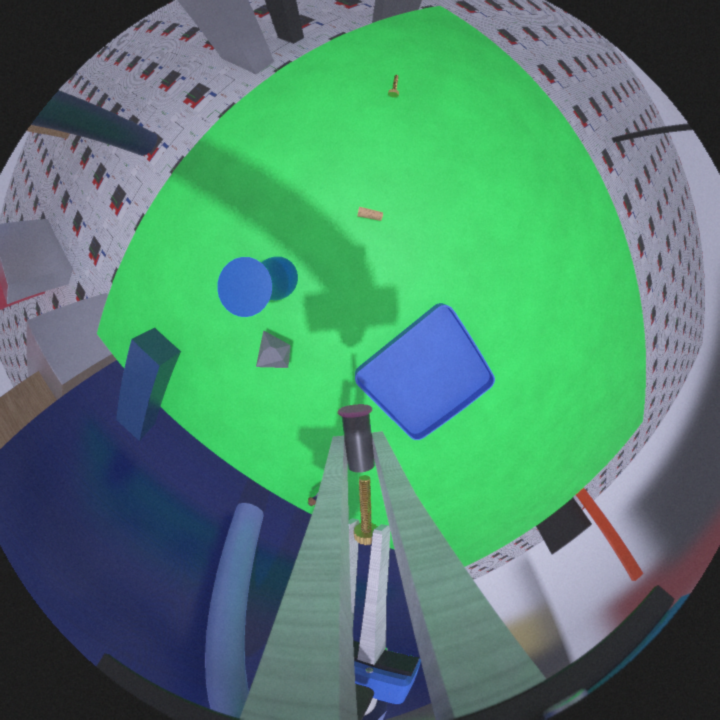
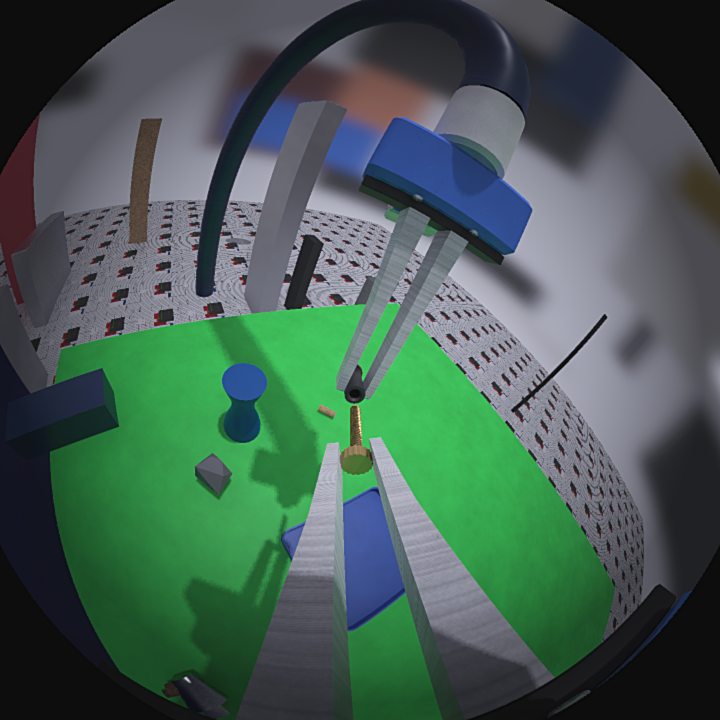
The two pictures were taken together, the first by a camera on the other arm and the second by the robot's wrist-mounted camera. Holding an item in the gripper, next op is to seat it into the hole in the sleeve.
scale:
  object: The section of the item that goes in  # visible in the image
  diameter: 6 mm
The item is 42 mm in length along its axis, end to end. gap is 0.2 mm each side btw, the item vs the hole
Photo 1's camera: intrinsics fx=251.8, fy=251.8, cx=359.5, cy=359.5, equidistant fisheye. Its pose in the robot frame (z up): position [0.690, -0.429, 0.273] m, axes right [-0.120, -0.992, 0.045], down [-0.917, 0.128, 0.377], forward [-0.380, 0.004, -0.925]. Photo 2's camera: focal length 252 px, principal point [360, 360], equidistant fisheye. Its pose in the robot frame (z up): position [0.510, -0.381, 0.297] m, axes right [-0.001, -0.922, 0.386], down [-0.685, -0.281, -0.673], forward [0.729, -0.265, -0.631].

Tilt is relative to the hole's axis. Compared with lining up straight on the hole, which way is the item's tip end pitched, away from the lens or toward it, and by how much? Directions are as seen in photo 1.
Toward the lens, 2°

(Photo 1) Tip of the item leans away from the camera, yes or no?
No

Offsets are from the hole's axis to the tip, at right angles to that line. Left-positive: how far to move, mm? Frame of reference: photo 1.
0.8 mm

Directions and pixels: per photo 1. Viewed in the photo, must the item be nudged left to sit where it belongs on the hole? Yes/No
Yes

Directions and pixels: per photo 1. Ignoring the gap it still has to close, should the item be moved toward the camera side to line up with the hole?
Yes

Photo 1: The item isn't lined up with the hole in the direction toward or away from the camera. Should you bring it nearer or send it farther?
Nearer

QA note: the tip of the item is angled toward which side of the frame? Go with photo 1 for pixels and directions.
Right

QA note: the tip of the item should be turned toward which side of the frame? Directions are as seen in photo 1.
Left
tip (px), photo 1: [364, 477]
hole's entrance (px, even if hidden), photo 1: [361, 466]
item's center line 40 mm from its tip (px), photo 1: [366, 534]
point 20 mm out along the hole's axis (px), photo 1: [365, 500]
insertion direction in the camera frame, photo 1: [-0.10, -0.99, -0.06]
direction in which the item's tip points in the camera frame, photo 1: [-0.04, -1.00, -0.09]
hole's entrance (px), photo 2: [354, 395]
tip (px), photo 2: [355, 408]
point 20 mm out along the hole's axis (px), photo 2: [358, 415]
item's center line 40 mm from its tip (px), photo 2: [356, 461]
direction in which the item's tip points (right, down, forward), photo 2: [-0.03, -0.43, 0.90]
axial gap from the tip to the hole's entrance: 8.7 mm
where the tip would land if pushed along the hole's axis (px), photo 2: [353, 400]
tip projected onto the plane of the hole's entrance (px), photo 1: [362, 462]
